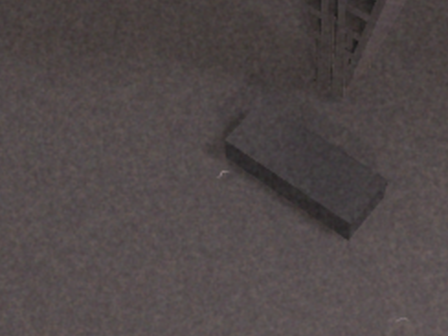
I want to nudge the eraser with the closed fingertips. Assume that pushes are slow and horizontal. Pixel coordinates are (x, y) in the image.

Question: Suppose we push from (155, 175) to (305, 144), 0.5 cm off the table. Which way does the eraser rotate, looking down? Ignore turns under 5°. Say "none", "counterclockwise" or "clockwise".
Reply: clockwise
